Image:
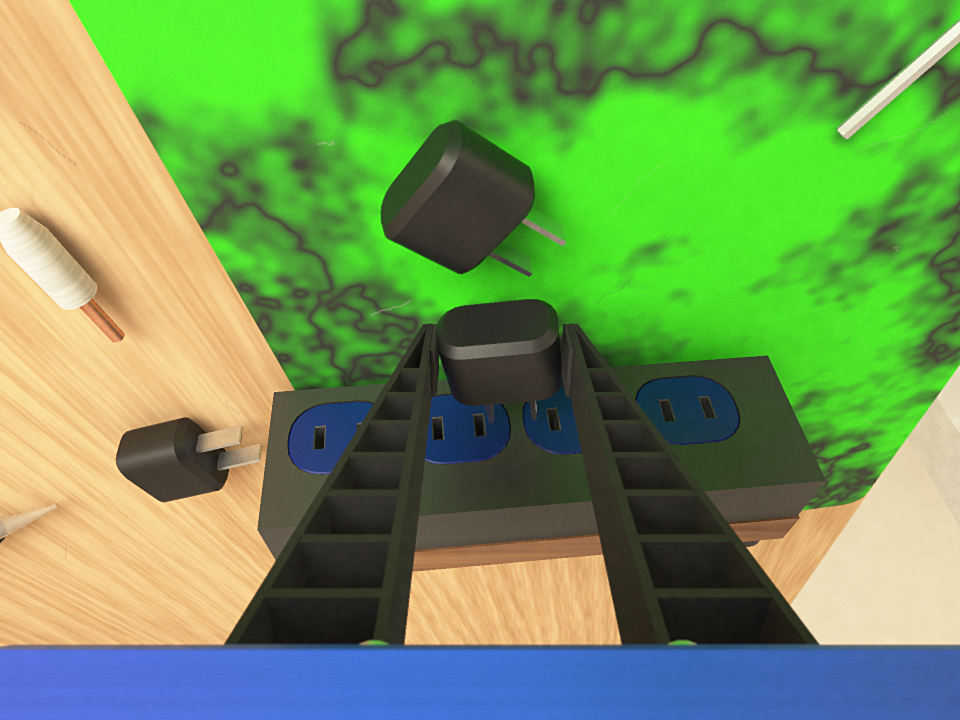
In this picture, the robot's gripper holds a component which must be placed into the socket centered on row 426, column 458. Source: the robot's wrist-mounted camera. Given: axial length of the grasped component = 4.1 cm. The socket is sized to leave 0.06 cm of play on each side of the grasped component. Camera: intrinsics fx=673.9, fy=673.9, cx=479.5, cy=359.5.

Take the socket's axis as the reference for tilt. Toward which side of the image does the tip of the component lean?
Right

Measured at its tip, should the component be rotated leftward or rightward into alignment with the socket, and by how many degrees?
Leftward, 8.3°

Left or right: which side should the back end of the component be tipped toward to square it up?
Right

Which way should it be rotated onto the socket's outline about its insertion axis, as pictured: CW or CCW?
CCW

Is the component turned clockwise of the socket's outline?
Yes.

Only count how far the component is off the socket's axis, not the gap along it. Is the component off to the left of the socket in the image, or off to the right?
It's off to the right.

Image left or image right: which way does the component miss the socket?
Image right

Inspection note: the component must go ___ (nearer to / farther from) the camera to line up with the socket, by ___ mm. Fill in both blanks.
Nearer to, 1.1 mm

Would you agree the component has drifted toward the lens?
No
